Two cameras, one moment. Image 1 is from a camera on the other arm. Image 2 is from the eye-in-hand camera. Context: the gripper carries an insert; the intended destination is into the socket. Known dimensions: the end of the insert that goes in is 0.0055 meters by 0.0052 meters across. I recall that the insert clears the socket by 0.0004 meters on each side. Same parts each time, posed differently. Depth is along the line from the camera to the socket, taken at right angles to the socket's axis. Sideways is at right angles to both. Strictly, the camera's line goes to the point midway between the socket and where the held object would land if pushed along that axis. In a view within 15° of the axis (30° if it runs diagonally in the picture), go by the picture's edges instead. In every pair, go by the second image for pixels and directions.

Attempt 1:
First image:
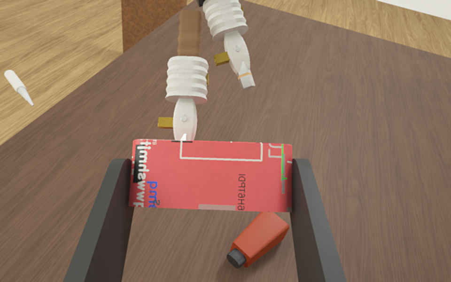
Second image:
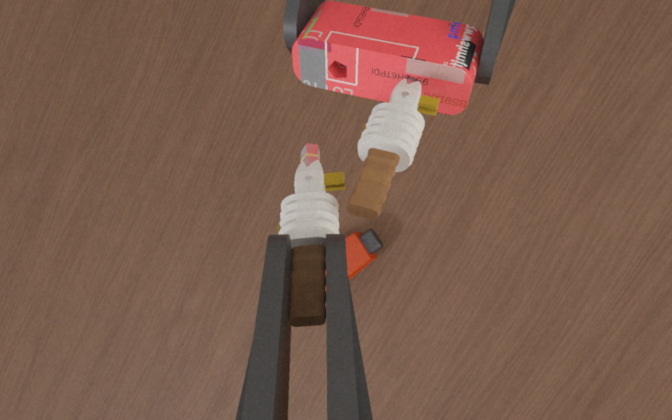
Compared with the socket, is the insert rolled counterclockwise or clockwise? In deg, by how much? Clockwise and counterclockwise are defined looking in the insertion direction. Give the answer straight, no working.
6.8° counterclockwise

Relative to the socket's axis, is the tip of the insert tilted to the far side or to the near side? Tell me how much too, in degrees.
12.6° to the far side

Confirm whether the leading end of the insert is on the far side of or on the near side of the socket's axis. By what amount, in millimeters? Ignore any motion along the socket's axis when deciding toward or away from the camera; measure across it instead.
9.6 mm to the far side
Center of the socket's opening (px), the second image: (338, 70)
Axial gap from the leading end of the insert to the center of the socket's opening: 24.2 mm

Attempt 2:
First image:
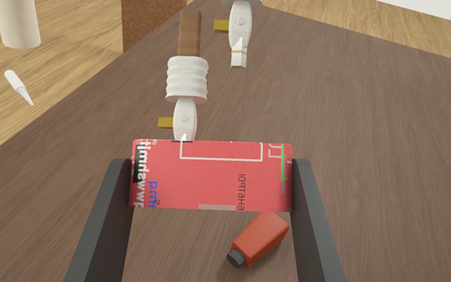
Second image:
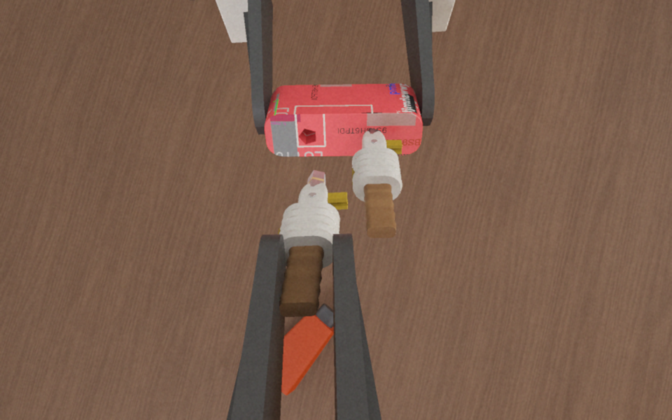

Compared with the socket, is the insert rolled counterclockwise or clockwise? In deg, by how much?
4.0° counterclockwise

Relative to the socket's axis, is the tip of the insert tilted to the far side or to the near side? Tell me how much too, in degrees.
7.2° to the far side

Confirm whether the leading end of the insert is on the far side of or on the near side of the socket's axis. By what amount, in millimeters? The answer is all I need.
3.1 mm to the near side
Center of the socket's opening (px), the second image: (308, 136)
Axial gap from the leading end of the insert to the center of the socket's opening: 27.3 mm

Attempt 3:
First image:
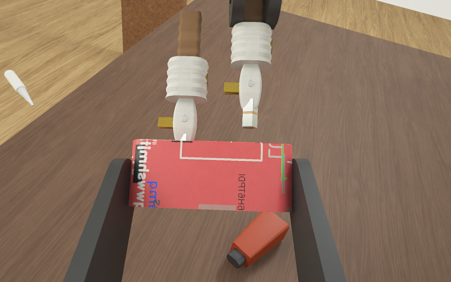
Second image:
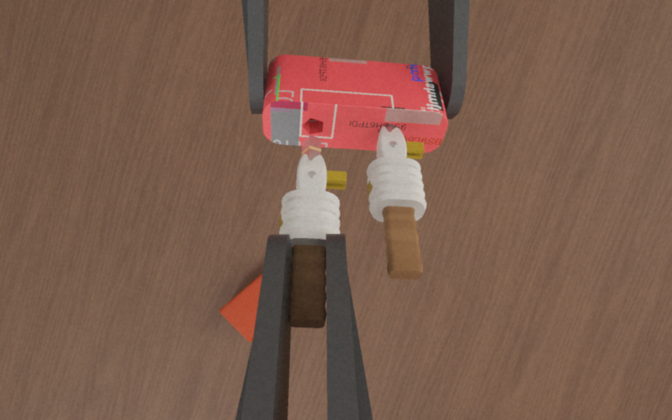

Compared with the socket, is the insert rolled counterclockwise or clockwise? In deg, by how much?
0.0°

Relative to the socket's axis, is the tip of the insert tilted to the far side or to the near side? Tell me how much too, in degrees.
0.0°

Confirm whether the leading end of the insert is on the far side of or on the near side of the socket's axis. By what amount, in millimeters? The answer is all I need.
0.0 mm
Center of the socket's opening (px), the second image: (313, 126)
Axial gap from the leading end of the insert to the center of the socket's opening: 6.4 mm

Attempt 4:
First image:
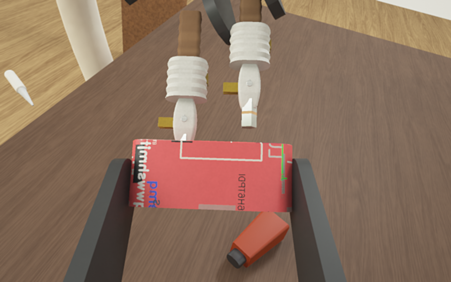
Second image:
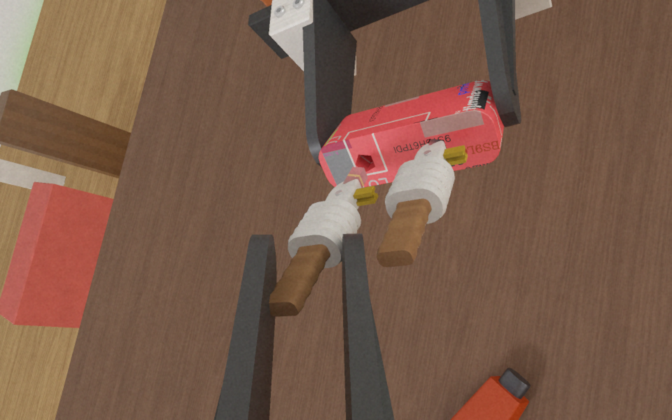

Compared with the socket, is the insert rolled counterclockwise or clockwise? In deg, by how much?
0.0°

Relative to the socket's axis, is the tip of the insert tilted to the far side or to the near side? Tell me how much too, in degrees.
0.1° to the far side

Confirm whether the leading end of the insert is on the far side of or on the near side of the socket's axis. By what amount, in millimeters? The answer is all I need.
0.1 mm to the near side
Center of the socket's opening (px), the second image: (365, 162)
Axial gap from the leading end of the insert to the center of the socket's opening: 6.5 mm
